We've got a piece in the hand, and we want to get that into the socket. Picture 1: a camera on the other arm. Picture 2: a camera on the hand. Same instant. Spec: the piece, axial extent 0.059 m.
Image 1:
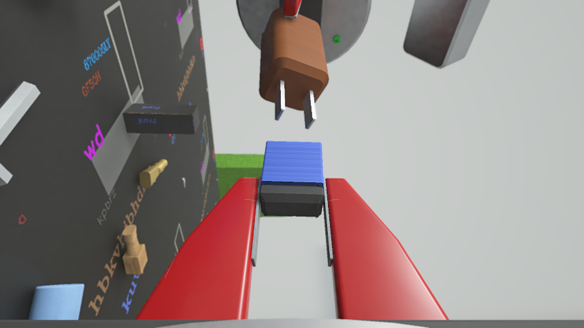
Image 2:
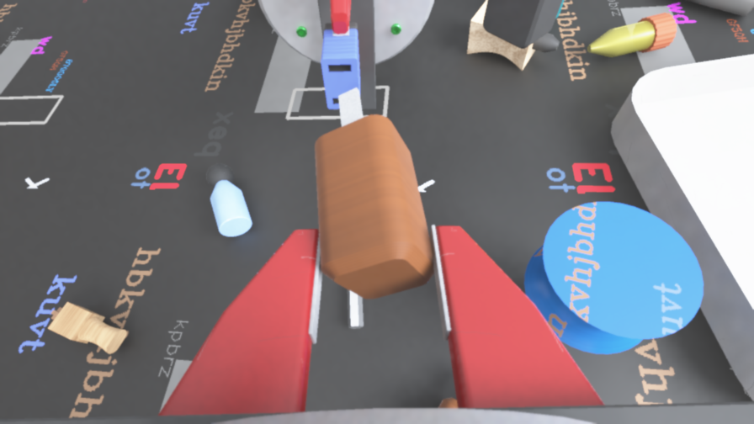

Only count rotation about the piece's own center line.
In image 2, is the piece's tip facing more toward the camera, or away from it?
away
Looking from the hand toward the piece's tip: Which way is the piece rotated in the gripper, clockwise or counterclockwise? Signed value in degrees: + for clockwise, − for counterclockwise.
-24
